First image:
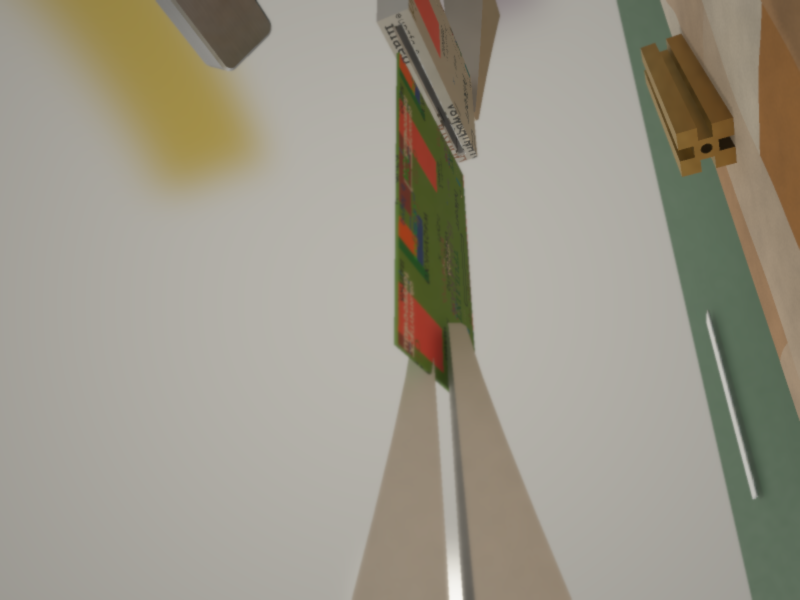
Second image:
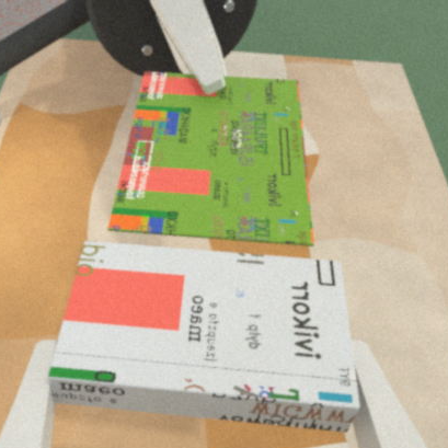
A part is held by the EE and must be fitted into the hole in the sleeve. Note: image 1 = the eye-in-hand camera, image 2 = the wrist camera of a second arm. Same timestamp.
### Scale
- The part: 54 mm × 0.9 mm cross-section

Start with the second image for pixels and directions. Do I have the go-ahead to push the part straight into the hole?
Yes. It's lined up and straight, so slide it straight in.
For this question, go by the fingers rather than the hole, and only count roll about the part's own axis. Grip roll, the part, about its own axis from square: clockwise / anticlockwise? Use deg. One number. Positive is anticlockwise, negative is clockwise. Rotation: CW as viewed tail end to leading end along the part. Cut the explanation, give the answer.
+26
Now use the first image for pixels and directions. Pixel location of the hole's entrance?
[433, 98]
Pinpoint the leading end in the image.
[434, 121]
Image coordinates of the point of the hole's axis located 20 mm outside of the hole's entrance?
[435, 145]
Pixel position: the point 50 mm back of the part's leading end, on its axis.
[439, 258]
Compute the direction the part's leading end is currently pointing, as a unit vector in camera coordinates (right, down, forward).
[0.00, -0.88, 0.47]
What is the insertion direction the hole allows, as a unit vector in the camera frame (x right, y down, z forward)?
[0.00, -0.89, 0.46]
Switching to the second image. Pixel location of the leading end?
[209, 237]
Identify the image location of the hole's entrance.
[209, 265]
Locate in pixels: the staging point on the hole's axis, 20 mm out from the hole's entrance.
[212, 214]
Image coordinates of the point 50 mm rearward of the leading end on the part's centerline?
[216, 132]
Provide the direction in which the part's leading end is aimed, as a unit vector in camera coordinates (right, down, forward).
[-0.11, 0.76, -0.64]
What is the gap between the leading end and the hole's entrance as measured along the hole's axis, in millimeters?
10.3 mm
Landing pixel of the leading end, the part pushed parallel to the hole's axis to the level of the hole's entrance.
[207, 264]
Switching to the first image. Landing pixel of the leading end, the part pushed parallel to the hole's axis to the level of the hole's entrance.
[433, 97]
